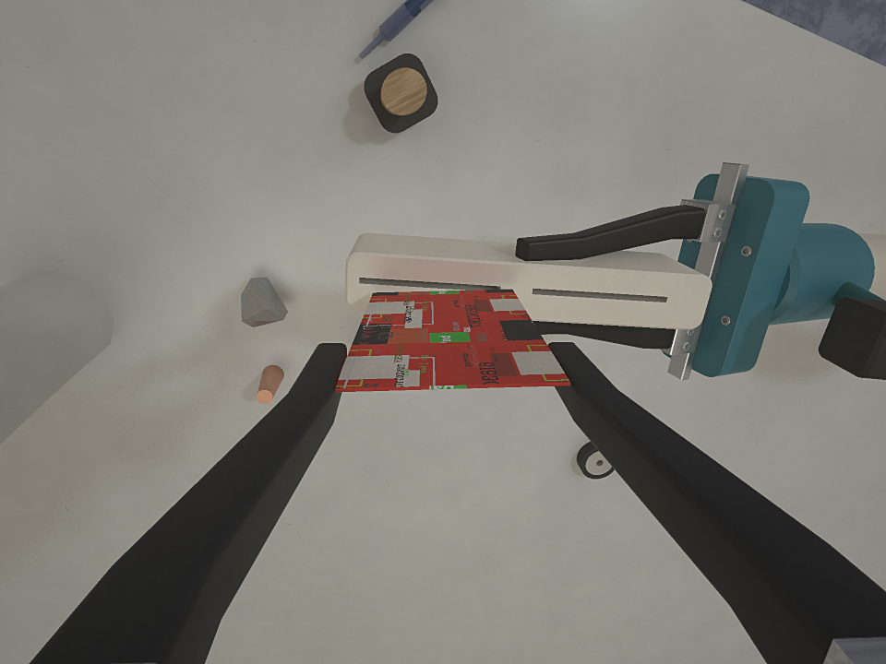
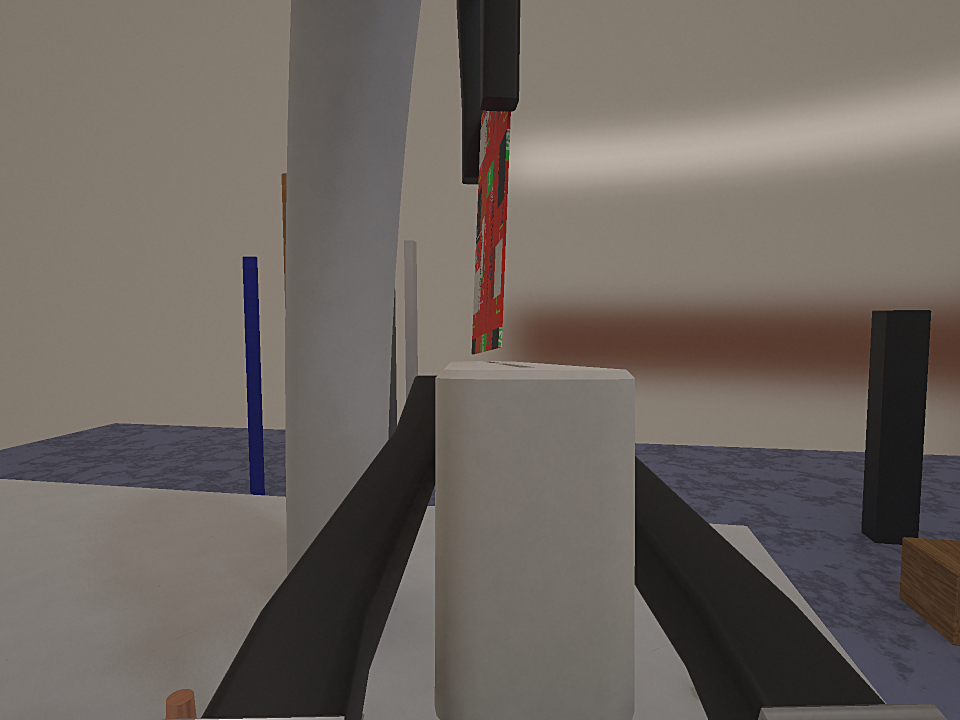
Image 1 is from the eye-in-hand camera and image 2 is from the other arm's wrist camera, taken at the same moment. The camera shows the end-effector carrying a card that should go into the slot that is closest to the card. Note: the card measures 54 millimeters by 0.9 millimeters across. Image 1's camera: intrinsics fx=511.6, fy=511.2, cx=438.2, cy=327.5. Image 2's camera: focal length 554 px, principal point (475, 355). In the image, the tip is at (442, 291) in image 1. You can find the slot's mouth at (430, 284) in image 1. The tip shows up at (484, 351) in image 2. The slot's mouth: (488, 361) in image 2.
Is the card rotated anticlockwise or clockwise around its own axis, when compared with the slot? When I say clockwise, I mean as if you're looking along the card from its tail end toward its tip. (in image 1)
Anticlockwise
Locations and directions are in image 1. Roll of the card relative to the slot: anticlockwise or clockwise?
Anticlockwise
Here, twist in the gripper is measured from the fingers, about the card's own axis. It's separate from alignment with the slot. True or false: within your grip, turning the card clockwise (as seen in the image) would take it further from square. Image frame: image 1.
False
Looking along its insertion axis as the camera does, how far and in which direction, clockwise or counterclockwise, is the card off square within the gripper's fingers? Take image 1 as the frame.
It's 2° counterclockwise off square in the fingers.
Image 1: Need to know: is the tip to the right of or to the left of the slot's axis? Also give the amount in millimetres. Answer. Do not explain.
Right, 4.3 mm
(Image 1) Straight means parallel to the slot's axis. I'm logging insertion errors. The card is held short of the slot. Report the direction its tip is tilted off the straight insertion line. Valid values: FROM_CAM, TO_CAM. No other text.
FROM_CAM
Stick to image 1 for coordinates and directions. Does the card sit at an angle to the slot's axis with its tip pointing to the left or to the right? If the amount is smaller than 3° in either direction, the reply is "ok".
ok
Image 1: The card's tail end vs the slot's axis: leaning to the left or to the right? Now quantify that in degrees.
Left, 1°
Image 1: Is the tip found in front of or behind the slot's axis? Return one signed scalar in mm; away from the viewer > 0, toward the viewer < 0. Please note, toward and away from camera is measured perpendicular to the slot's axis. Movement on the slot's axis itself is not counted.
2.6
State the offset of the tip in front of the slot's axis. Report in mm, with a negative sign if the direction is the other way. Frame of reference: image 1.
-2.6
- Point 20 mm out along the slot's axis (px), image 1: (432, 300)
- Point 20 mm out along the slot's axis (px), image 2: (488, 298)
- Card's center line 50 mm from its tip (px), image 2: (490, 190)
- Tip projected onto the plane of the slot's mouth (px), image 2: (484, 362)
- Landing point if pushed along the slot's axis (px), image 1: (442, 289)
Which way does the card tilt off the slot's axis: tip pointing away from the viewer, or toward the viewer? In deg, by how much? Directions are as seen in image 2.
Toward, 2°
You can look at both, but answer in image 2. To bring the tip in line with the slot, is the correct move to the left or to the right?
Right
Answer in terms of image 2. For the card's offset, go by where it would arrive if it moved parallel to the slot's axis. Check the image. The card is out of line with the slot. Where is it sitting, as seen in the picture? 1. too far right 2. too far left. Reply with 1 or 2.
2
